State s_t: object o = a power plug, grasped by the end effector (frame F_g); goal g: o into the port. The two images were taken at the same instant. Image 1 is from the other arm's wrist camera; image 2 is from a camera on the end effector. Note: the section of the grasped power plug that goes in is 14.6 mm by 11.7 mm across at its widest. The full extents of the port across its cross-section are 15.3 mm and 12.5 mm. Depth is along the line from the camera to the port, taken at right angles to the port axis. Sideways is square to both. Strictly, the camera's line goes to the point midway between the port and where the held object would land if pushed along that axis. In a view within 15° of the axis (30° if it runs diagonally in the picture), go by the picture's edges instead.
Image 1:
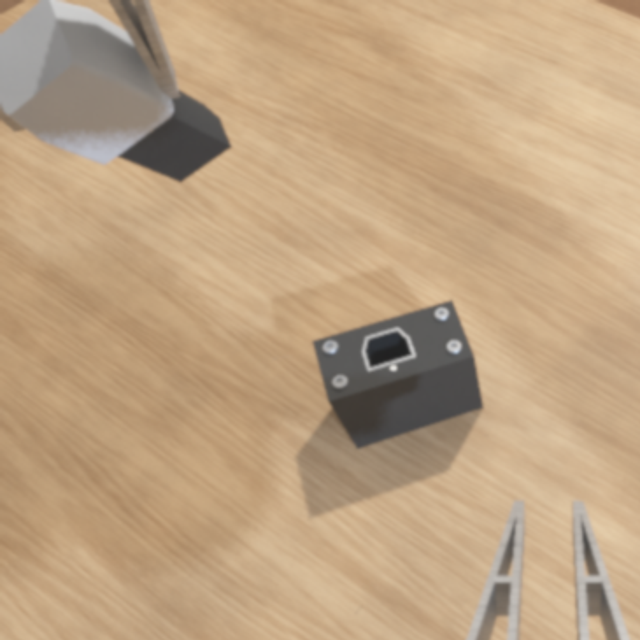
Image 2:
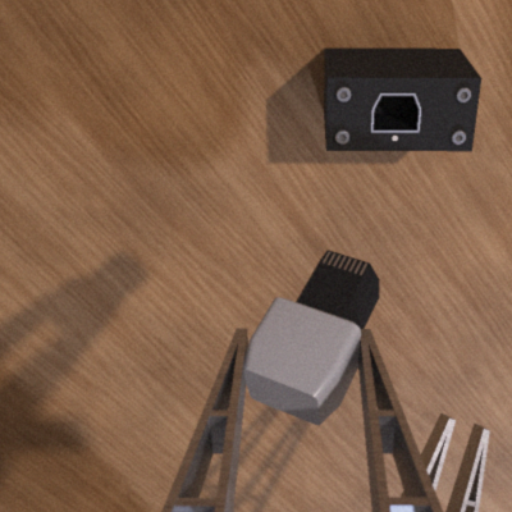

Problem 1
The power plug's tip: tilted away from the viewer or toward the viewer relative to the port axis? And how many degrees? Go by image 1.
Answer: Away, 18°
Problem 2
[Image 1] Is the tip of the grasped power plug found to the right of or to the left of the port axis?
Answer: Left
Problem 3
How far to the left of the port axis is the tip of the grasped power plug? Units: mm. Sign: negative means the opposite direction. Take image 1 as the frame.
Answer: +21.3
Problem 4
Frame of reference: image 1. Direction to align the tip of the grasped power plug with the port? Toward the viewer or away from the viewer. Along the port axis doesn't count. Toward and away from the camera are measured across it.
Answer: Away
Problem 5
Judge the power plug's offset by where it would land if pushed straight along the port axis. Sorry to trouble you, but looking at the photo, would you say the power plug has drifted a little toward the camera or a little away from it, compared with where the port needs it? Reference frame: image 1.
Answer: toward
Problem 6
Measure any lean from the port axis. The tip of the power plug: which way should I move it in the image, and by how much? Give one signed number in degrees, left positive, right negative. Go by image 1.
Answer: 28°
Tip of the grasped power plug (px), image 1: x=197, y=141
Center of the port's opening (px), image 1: x=386, y=347
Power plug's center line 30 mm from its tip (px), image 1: x=52, y=70
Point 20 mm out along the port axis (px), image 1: x=373, y=313
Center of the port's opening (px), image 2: x=396, y=112
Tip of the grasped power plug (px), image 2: x=349, y=272
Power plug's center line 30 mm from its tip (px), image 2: x=291, y=381
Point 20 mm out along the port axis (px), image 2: x=403, y=134
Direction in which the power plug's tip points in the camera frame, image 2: [0.42, -0.71, 0.56]
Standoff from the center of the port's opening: 94.3 mm
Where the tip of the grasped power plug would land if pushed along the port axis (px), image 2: x=334, y=123
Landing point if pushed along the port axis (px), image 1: x=329, y=375
